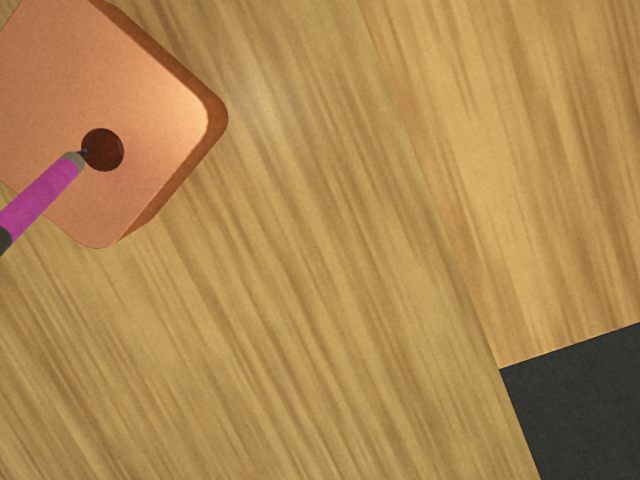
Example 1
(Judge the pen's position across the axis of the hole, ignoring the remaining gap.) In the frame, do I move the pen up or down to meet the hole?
down
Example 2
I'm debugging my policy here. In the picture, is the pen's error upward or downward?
Upward
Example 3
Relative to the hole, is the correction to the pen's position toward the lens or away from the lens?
Toward the lens
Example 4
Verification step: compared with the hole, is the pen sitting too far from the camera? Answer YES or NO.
YES
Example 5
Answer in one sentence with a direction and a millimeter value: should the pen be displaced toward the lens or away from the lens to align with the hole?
It should be displaced 4.4 mm toward the lens.
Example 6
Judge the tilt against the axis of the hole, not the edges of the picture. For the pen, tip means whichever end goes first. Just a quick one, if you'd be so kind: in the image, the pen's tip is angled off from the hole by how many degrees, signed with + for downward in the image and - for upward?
-17°
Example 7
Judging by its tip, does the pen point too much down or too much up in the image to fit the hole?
up
